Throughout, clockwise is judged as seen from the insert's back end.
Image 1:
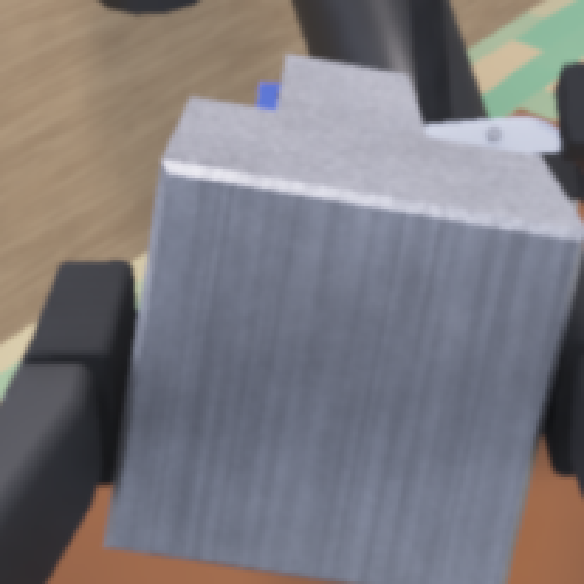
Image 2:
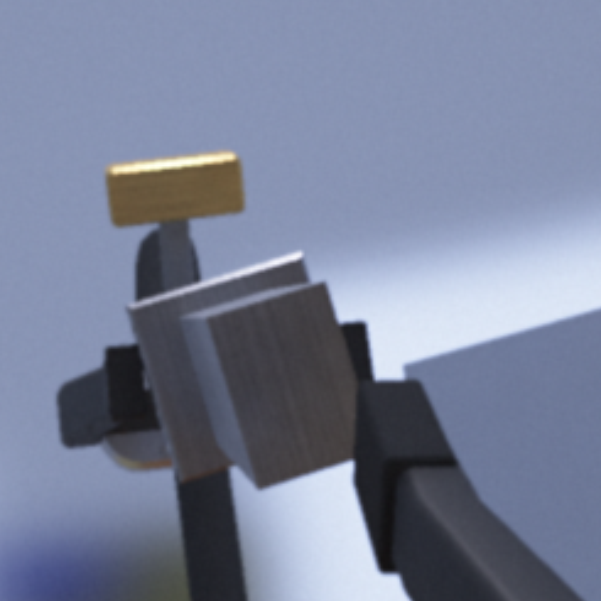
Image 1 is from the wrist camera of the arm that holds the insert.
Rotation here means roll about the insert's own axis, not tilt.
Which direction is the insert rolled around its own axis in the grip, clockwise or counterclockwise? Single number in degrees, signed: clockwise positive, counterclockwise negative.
11
